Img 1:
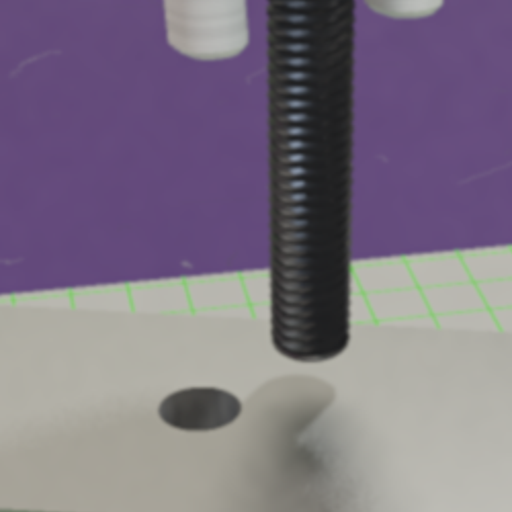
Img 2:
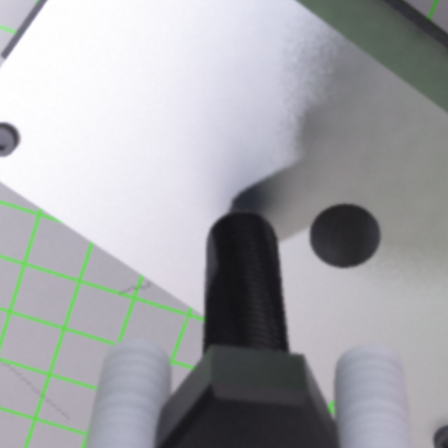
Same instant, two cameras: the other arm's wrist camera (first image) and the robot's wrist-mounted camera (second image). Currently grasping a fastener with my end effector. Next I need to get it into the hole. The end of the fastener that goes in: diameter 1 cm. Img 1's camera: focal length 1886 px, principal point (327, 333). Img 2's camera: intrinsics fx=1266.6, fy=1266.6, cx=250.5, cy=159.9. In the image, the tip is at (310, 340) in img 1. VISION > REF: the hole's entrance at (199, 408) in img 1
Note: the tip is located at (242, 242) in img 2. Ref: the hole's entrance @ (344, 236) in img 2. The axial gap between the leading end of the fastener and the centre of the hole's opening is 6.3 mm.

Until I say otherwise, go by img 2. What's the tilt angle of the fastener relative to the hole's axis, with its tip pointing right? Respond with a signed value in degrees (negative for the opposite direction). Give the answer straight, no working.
-3
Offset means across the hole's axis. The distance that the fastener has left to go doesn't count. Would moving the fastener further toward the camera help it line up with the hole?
No
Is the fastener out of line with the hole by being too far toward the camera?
Yes
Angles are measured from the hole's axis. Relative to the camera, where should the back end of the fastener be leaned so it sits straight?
Away from the camera
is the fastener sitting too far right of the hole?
no
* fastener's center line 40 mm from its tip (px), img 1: (310, 49)
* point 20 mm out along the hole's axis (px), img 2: (351, 302)
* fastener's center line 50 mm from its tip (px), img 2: (248, 411)
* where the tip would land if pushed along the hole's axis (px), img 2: (243, 223)
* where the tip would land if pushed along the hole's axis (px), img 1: (310, 384)
